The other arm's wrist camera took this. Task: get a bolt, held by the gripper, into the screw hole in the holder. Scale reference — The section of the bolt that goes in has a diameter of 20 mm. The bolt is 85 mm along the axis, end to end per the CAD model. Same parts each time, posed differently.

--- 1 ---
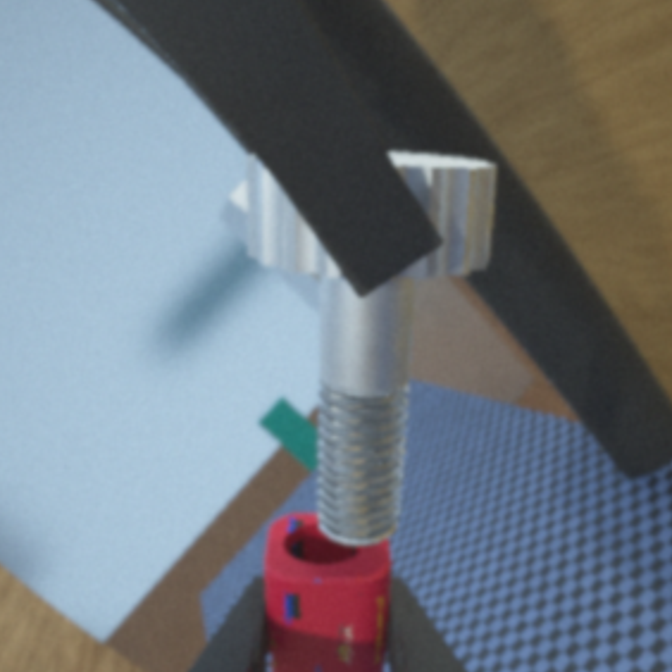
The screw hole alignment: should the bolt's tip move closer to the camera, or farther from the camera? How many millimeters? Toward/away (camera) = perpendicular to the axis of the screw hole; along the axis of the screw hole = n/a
farther, 3 mm
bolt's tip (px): (357, 523)
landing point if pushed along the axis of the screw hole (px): (357, 550)
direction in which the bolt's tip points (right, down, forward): [-0.01, 0.88, 0.47]

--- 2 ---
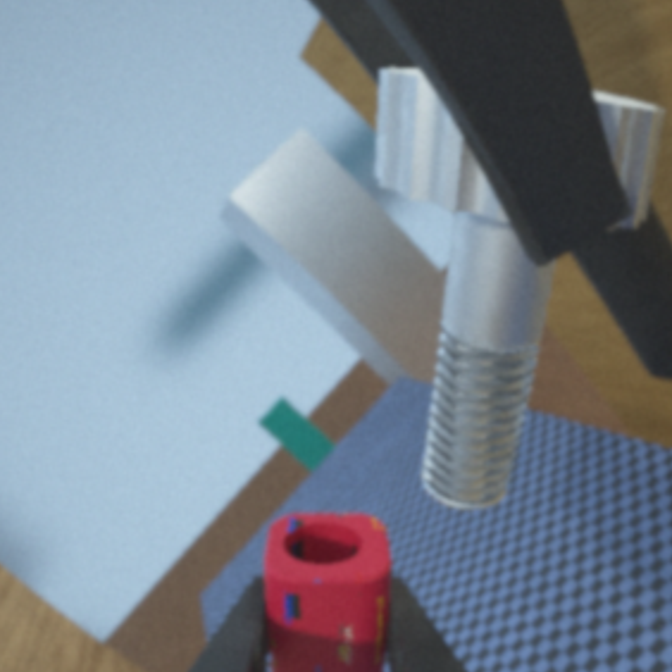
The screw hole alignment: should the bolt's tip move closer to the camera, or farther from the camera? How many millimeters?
farther, 9 mm
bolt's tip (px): (464, 483)
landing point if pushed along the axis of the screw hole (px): (455, 568)
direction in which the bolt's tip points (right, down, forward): [-0.02, 0.81, 0.58]

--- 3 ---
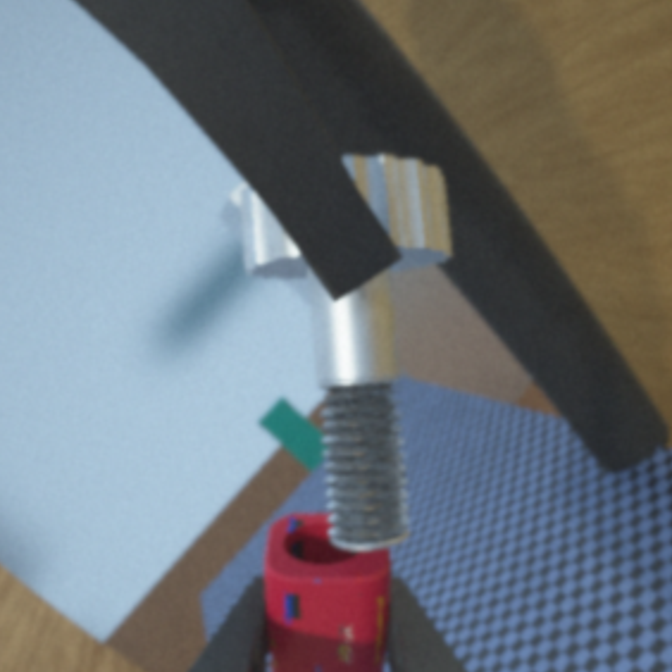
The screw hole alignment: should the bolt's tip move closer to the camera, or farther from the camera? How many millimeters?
farther, 6 mm
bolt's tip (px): (370, 539)
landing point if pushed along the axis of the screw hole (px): (369, 555)
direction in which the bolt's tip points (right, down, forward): [0.08, 0.99, 0.13]

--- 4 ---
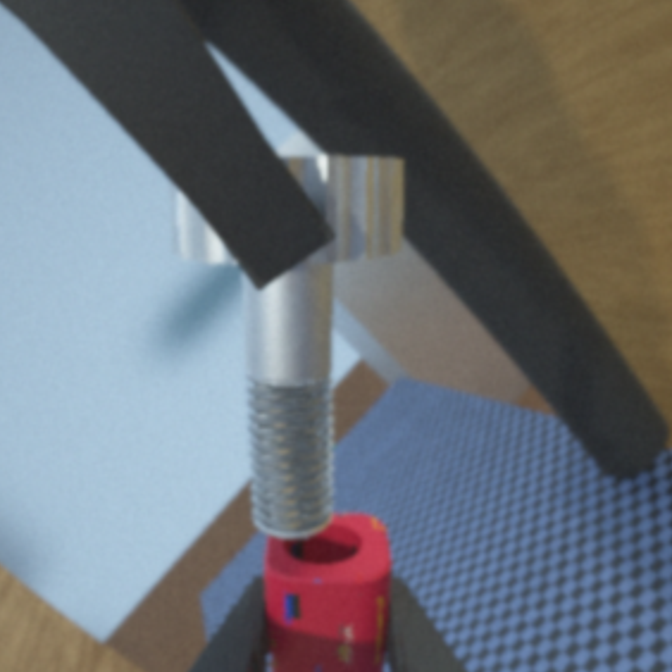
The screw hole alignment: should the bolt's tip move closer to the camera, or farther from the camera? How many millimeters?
farther, 1 mm
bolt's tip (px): (293, 518)
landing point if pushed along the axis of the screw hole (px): (293, 544)
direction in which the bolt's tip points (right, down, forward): [0.00, 0.91, 0.41]

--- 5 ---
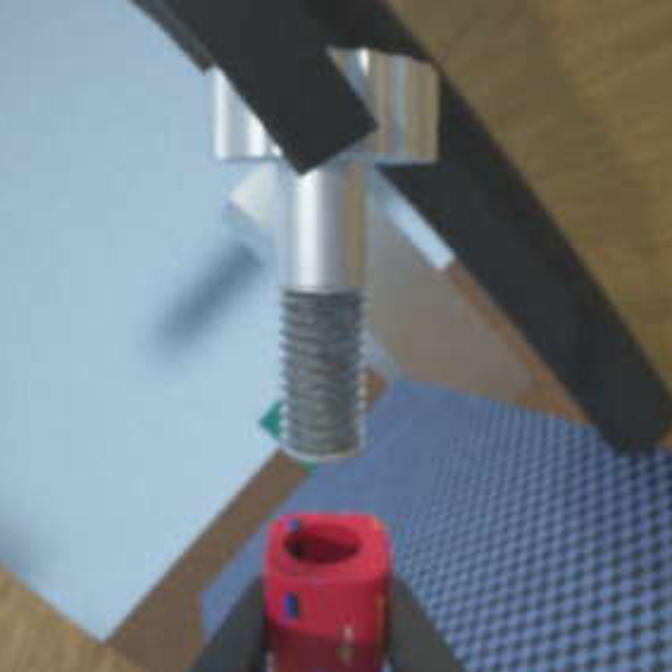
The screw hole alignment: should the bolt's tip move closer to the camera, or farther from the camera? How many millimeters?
0 mm
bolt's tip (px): (322, 446)
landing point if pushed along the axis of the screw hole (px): (322, 542)
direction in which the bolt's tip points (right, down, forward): [0.00, 0.92, 0.39]

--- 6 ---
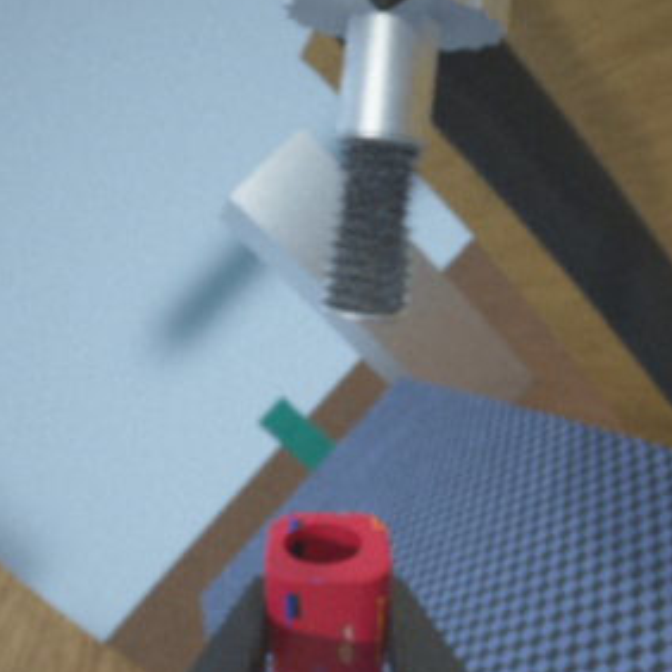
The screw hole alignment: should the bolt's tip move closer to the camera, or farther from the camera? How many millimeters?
closer, 1 mm
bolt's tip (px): (362, 313)
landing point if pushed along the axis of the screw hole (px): (357, 540)
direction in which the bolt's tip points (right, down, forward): [-0.10, 0.92, 0.37]

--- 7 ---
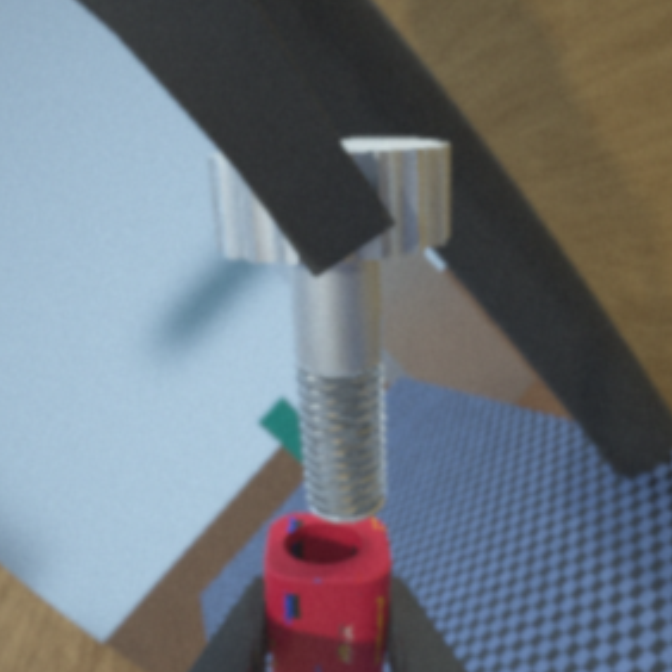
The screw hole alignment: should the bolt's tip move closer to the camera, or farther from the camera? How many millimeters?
closer, 3 mm
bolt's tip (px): (346, 501)
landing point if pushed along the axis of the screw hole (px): (345, 537)
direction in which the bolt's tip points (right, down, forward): [0.06, 0.87, 0.49]

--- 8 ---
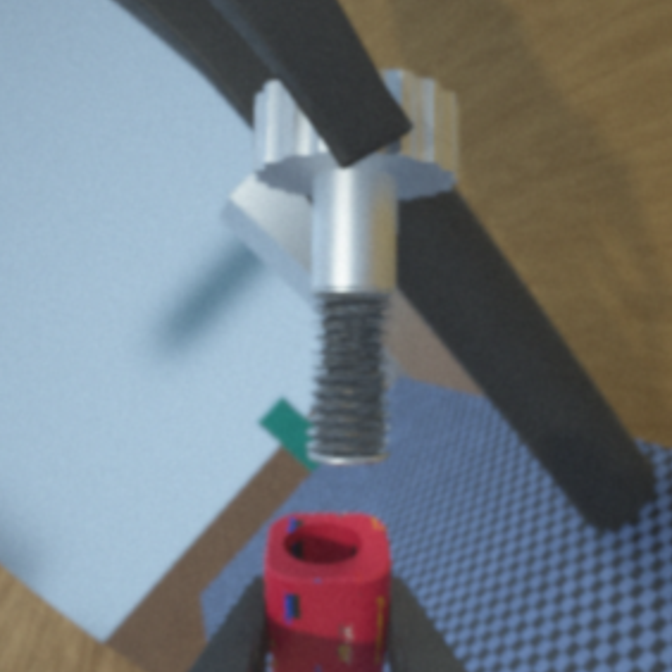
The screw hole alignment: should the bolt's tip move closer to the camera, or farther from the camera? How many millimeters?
farther, 1 mm
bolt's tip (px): (348, 457)
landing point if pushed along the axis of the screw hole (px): (347, 544)
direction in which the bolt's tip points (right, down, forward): [-0.02, 0.99, 0.16]
